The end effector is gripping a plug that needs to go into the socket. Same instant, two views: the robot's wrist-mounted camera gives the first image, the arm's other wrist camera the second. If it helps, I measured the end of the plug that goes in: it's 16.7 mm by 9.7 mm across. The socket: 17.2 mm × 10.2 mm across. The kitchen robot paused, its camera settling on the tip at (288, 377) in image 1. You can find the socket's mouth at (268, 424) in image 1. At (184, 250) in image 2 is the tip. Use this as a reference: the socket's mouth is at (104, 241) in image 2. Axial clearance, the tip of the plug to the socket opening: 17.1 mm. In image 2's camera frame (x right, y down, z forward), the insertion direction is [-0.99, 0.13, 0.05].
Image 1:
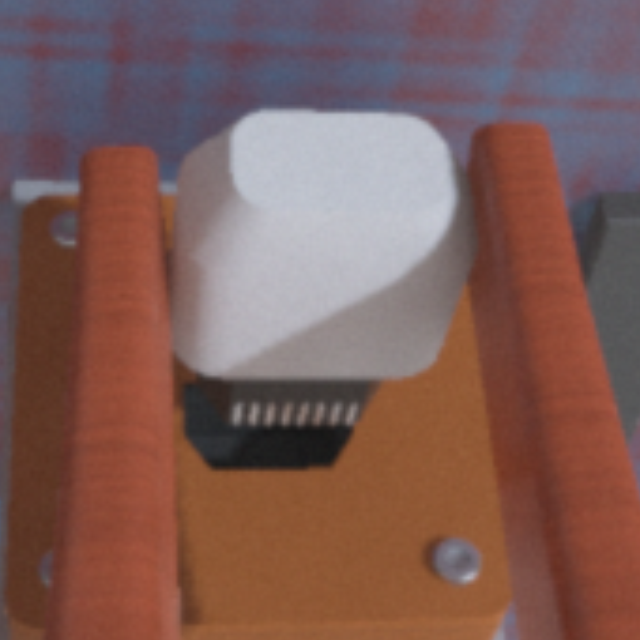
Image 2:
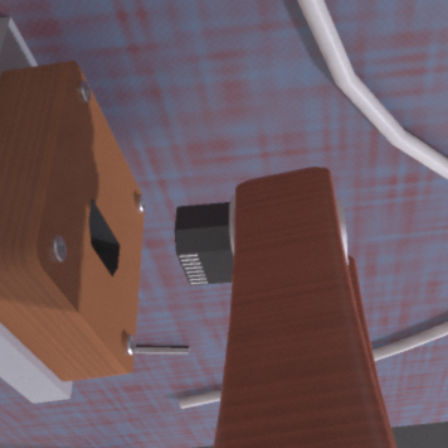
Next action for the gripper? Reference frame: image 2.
Swing the plug's tail end 3° up in the image, pivoting on its tip. Shift the plug 4.0 mm up in the image and 2.8 mm away from the camera. Then push it straight in.
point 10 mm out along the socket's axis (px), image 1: (277, 372)
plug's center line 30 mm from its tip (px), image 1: (334, 183)
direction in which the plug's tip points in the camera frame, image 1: [-0.12, 0.56, 0.82]
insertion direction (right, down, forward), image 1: [-0.09, 0.60, 0.80]
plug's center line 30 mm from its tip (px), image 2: (331, 238)
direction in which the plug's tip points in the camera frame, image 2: [-1.00, 0.08, 0.05]
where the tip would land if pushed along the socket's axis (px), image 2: (102, 261)
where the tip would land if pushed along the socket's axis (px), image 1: (273, 467)
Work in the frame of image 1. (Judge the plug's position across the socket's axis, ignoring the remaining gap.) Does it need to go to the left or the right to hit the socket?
left
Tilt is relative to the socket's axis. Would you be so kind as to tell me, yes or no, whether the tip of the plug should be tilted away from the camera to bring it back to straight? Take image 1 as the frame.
No
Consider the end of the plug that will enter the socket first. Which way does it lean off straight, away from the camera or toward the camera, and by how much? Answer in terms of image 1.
Away from the camera, 2°
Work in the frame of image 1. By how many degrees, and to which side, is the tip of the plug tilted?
2° to the left
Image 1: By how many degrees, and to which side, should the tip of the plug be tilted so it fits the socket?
2° to the right
